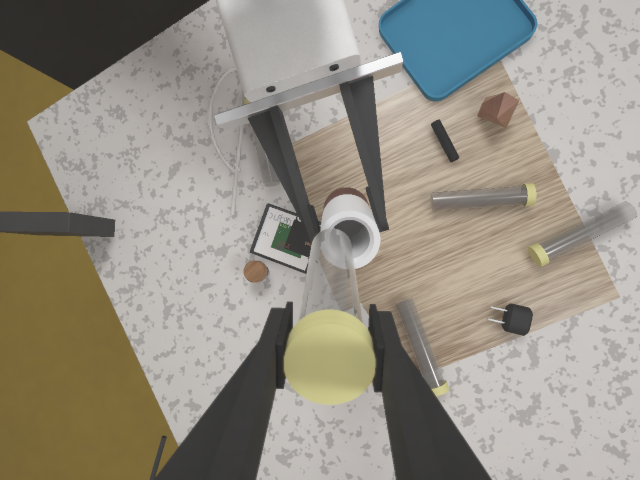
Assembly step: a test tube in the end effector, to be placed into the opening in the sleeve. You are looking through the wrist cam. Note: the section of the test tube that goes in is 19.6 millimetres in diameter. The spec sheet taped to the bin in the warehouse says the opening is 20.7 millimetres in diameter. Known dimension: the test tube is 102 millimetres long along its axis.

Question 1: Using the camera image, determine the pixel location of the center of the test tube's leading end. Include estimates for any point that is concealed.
(331, 247)
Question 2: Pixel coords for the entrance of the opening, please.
(349, 240)
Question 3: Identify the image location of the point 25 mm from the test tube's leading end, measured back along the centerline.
(331, 264)
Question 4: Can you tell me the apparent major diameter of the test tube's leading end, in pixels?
36
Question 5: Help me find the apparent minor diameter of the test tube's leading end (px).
34
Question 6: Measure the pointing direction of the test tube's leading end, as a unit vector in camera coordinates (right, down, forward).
[0.02, -0.29, 0.96]
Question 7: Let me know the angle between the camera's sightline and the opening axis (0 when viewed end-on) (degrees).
16
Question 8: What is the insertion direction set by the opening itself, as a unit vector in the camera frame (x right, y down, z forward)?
[0.03, -0.29, 0.96]
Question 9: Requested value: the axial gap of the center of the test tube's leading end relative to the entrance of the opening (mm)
8.9
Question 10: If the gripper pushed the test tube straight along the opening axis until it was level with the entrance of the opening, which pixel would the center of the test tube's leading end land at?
(331, 242)
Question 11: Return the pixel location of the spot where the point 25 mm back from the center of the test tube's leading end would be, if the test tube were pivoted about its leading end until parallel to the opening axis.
(331, 264)
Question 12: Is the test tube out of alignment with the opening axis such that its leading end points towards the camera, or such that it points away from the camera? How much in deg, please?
0°
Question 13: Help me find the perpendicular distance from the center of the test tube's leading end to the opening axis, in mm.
9.0
